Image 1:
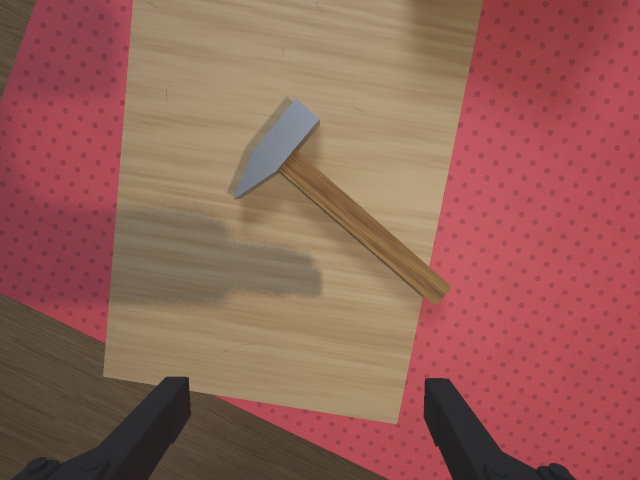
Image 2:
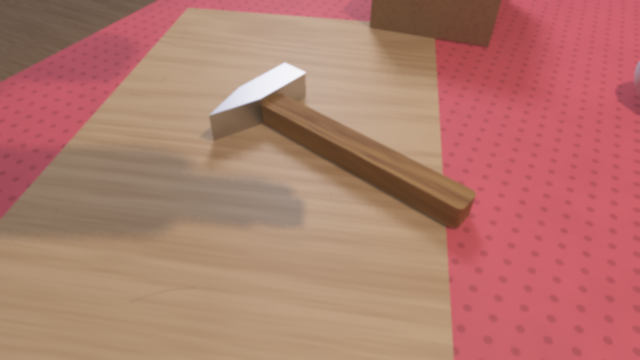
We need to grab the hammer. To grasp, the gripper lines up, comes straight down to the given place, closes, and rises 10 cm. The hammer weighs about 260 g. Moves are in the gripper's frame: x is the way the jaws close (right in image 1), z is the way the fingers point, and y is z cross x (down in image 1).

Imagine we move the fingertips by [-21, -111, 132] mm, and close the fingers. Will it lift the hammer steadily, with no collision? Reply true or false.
true

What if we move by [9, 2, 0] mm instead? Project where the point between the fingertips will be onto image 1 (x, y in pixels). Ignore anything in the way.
[328, 402]

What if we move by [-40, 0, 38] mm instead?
[234, 354]

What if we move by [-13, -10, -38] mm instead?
[253, 436]

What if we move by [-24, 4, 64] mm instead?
[272, 341]

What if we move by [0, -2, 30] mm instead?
[309, 359]

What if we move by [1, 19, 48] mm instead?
[313, 379]

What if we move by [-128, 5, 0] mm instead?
[5, 405]
